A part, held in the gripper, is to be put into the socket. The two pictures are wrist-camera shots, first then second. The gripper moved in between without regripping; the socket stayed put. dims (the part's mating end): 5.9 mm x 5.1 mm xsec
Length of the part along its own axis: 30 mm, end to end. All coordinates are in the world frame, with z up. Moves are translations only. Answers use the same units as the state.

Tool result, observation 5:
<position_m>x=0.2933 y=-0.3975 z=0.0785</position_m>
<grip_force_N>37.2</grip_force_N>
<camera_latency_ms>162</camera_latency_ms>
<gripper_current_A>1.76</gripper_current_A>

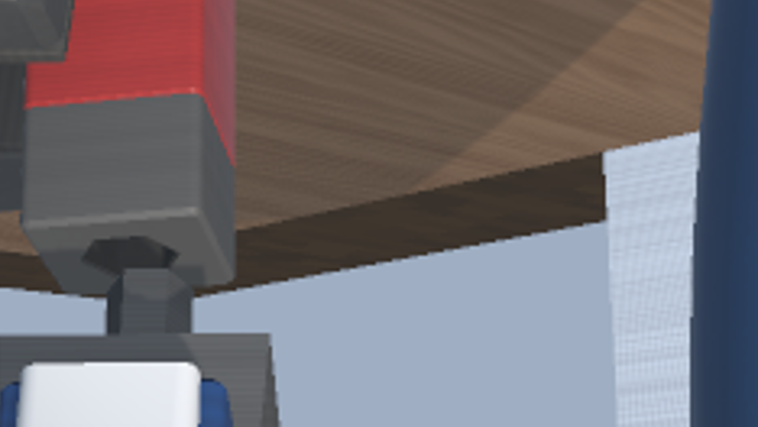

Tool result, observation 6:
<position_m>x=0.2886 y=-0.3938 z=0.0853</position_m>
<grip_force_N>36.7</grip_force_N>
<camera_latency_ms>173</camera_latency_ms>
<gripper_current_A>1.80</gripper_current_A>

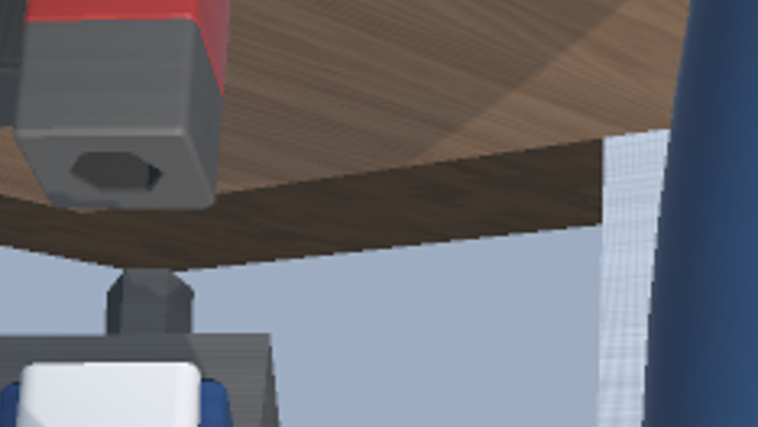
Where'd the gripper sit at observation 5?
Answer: x=0.2933 y=-0.3975 z=0.0785
